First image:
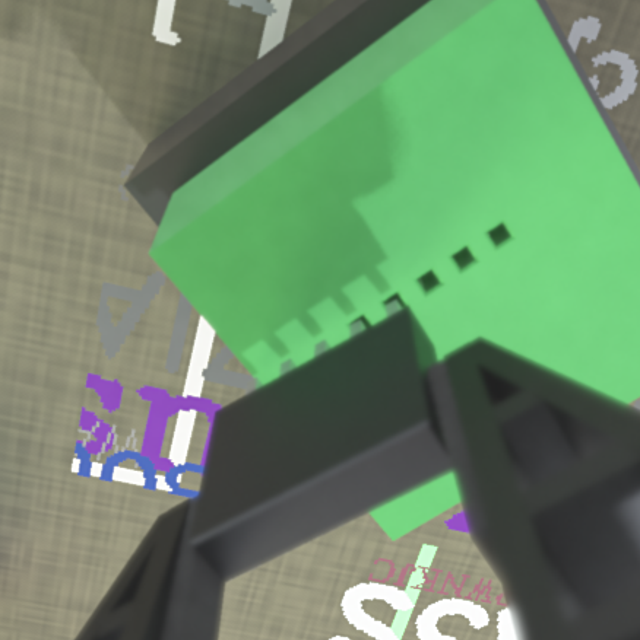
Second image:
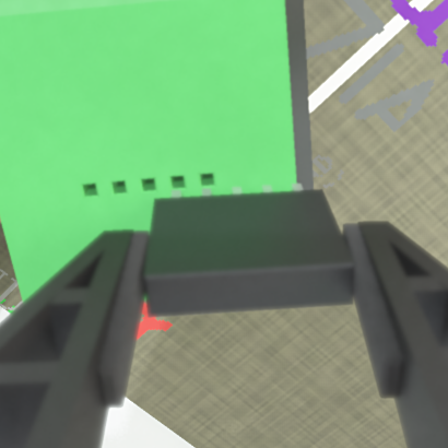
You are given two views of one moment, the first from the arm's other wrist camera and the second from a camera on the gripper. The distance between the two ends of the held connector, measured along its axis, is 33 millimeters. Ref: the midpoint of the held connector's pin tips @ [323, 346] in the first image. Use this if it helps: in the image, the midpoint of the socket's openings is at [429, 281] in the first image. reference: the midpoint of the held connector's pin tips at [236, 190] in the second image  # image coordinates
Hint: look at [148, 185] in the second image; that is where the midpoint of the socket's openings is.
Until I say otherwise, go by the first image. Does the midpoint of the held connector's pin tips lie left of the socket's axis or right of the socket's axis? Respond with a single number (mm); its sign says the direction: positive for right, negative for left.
-14
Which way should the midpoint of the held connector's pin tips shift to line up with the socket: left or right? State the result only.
Right
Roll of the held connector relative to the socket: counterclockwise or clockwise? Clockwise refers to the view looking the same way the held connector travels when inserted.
Clockwise
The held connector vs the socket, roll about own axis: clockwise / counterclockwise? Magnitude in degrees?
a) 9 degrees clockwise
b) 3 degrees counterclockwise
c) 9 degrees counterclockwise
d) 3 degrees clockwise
d
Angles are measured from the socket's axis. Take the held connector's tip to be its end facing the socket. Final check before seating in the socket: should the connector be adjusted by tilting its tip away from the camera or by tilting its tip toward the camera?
It should be adjusted by tilting its tip 2° away from the camera.
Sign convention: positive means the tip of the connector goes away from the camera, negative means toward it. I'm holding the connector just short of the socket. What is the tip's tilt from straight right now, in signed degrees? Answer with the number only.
-2
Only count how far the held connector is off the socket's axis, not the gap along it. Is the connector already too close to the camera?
No
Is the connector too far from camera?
Yes
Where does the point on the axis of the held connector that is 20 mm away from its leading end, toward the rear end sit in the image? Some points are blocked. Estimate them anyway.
[322, 433]
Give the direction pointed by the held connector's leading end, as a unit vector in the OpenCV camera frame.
[0.00, -0.51, 0.86]
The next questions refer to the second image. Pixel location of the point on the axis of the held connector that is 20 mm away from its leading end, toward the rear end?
[244, 244]
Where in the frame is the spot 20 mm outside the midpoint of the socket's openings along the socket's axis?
[132, 240]
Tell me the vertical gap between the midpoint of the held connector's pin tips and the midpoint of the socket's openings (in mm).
2
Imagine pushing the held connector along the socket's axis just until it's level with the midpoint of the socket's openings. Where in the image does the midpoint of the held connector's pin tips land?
[236, 185]
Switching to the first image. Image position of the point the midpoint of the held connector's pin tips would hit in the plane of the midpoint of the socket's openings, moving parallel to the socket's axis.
[322, 339]
